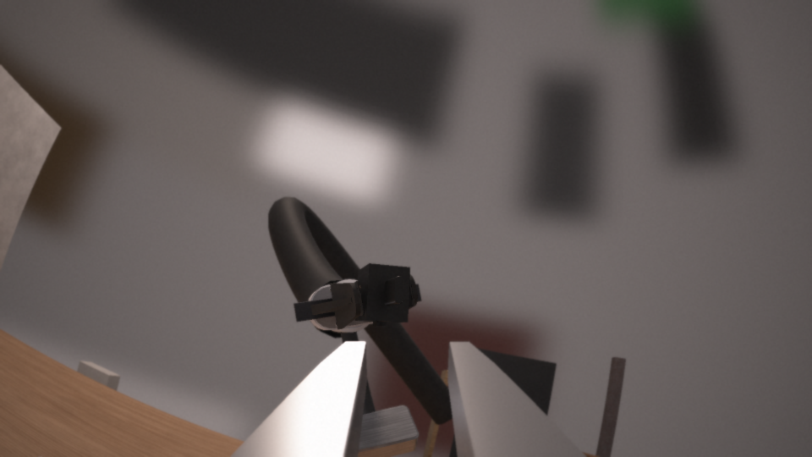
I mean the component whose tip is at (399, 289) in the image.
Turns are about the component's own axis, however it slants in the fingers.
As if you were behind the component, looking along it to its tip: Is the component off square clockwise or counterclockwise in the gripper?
Counterclockwise
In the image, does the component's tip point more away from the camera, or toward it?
Toward
